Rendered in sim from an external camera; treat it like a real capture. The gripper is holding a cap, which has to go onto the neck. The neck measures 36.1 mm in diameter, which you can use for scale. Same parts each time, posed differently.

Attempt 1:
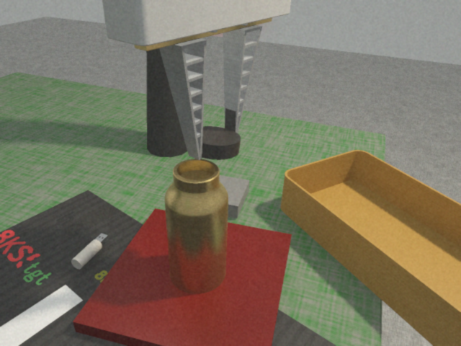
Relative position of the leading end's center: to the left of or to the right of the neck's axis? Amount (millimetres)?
13.6 mm right
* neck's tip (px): (196, 169)
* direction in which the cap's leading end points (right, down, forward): [-0.11, 0.89, 0.44]
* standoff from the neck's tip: 9.1 mm

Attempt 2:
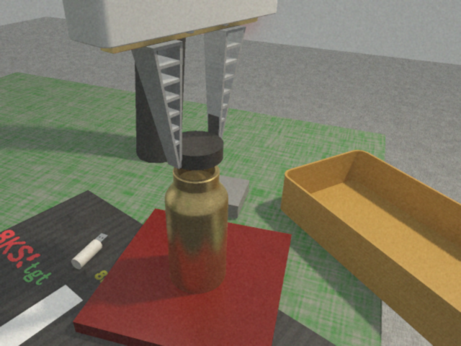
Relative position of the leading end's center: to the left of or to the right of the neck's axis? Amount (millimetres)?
0.0 mm
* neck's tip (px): (196, 169)
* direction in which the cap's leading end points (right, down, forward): [-0.04, 0.85, 0.52]
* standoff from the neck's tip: 11.6 mm

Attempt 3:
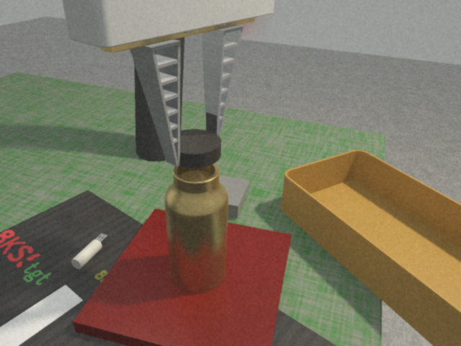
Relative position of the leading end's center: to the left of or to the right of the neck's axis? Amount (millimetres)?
1.4 mm left
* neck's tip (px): (196, 169)
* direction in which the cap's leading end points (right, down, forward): [-0.04, 0.85, 0.52]
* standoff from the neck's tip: 10.9 mm

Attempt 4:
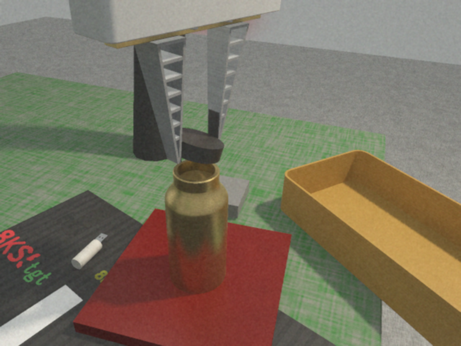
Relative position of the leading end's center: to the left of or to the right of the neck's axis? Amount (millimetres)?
1.7 mm left
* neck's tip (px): (196, 169)
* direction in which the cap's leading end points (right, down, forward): [-0.29, 0.89, 0.34]
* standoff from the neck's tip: 14.4 mm

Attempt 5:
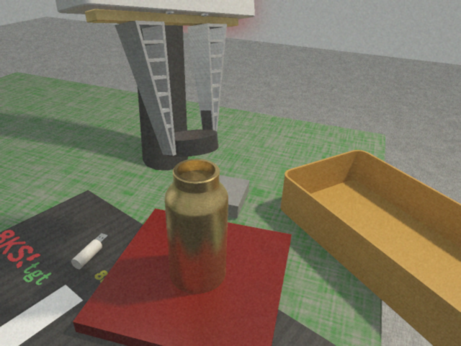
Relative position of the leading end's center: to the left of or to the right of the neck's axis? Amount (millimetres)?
3.3 mm left
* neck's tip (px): (196, 169)
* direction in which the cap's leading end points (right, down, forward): [0.08, 0.96, 0.28]
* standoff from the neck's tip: 15.7 mm

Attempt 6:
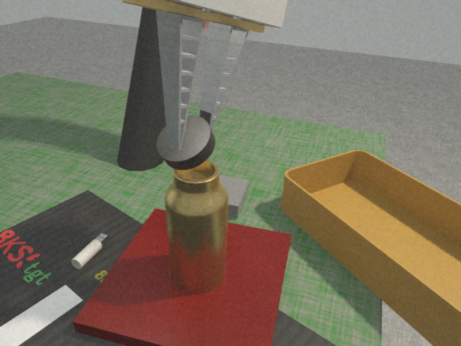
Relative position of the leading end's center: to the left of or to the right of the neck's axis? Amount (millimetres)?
5.0 mm left
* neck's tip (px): (196, 169)
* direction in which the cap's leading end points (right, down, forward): [0.27, 0.53, 0.80]
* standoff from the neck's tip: 19.8 mm

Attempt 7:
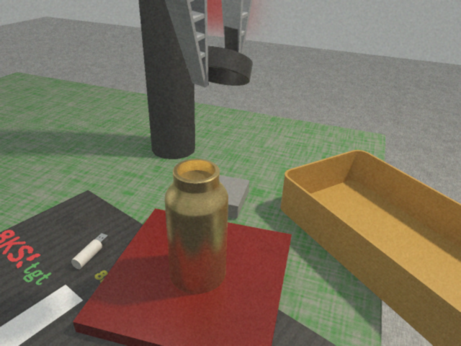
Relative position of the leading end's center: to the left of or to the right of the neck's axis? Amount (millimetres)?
15.2 mm right
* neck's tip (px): (196, 169)
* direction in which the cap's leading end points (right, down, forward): [-0.17, 0.98, -0.02]
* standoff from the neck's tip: 77.2 mm

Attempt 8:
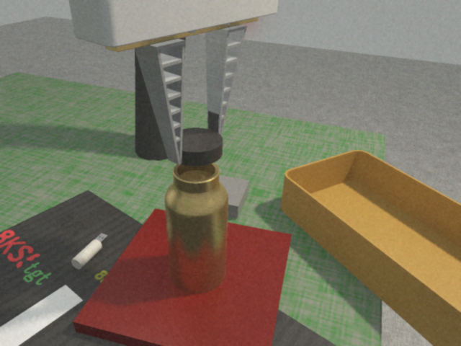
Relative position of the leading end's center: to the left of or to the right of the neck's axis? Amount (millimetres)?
0.1 mm left
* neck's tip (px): (196, 169)
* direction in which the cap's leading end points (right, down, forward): [-0.04, 0.85, 0.52]
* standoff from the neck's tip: 11.4 mm
